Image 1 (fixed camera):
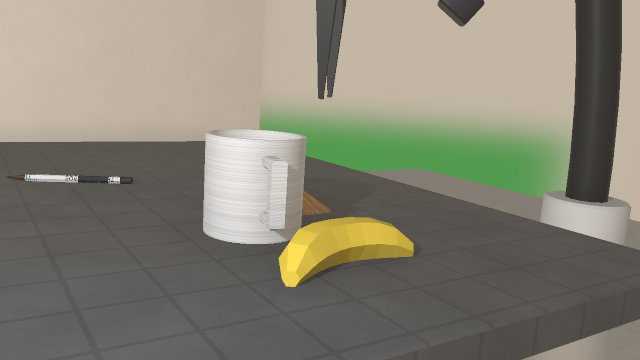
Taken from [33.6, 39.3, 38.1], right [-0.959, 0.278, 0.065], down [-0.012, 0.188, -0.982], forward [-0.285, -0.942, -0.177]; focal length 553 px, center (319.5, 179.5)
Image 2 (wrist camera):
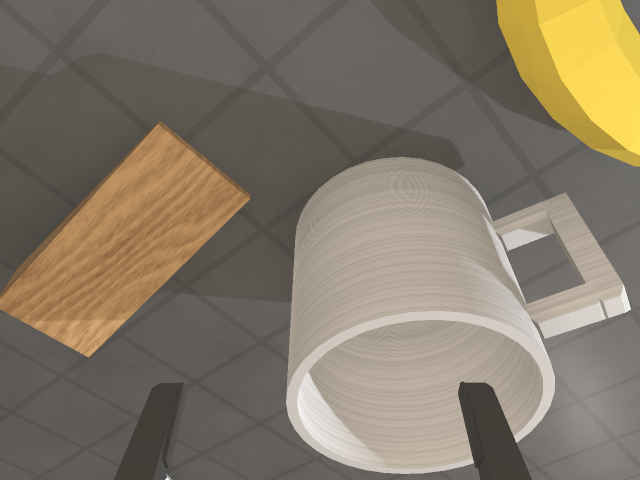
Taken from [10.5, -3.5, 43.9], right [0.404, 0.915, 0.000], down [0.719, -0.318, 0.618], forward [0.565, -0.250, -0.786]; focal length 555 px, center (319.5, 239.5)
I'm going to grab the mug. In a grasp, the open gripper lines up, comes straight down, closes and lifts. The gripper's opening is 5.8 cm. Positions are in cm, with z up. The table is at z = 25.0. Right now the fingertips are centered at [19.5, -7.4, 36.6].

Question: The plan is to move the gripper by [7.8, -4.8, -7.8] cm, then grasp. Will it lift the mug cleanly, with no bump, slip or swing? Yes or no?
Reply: No
